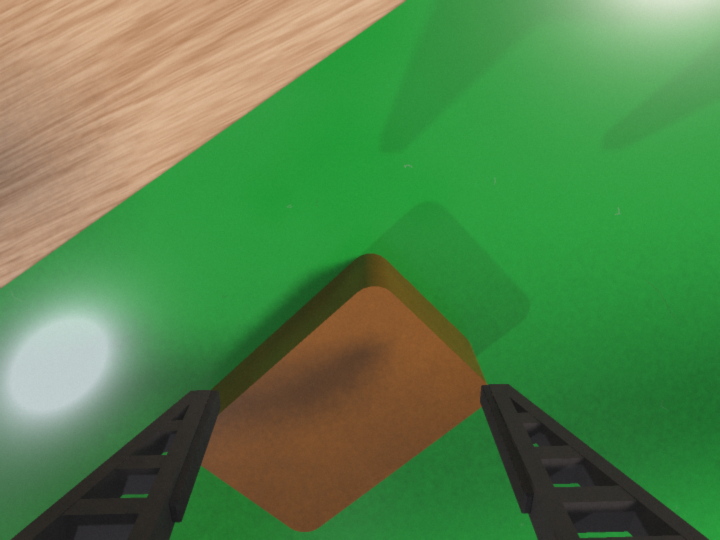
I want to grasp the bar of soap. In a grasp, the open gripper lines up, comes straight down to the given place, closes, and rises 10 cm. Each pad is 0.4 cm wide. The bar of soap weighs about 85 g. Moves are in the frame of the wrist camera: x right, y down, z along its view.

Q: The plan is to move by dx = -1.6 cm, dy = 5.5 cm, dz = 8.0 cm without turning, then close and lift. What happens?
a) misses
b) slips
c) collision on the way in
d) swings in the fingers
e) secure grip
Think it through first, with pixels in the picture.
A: Open fingertips: (235, 496) and (387, 493)
Their height above the table: 0.8 cm
Way in: clear.
The fingers overlap it by 1.6 cm from their tips.
They meet a corner or a slope.
That's too steep for friction to hold.
Answer: b

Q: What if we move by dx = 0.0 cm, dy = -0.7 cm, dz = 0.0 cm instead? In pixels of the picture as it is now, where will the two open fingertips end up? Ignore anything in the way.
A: (220, 363) and (480, 358)
